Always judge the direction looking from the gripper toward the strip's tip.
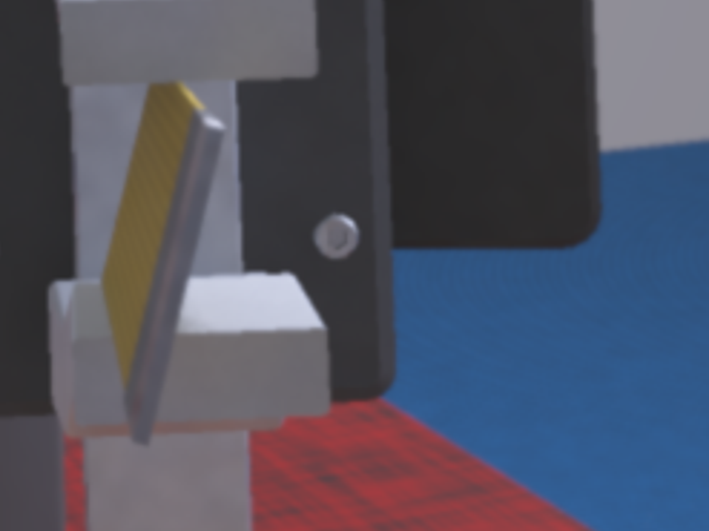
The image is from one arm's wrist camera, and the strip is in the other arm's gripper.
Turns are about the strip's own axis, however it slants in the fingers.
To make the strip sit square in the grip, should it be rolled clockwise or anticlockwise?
Clockwise
